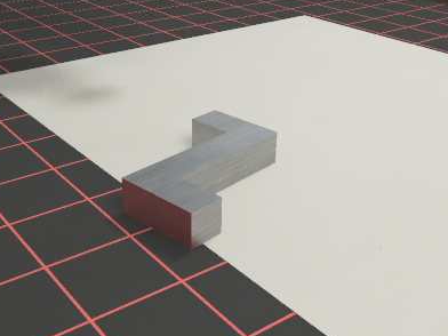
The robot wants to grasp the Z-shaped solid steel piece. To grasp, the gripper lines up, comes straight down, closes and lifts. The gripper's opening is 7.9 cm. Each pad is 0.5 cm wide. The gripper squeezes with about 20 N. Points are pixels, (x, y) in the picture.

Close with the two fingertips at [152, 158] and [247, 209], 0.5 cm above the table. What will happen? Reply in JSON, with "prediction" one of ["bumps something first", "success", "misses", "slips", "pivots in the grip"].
{"prediction": "success"}
